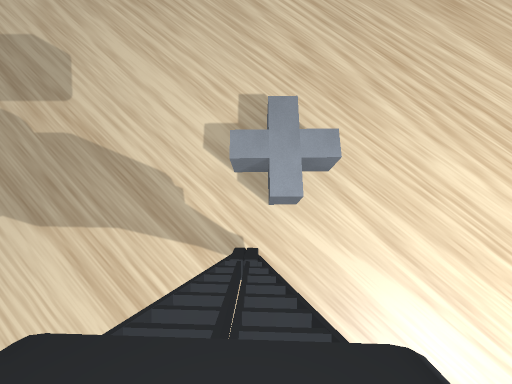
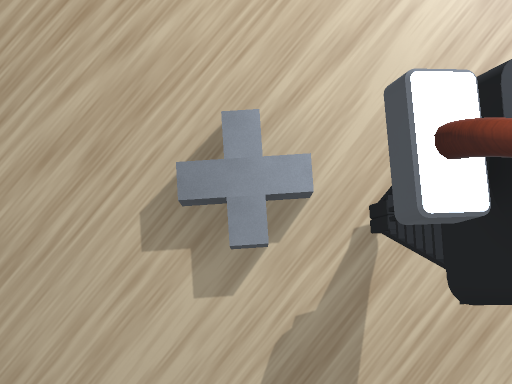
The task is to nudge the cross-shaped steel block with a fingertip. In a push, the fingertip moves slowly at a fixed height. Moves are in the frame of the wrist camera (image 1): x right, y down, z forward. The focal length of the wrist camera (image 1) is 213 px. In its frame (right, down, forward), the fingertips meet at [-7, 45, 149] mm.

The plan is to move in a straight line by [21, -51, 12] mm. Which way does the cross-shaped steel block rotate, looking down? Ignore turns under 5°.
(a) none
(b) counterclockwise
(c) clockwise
a

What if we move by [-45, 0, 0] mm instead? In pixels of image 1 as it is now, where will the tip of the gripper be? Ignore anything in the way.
[181, 256]
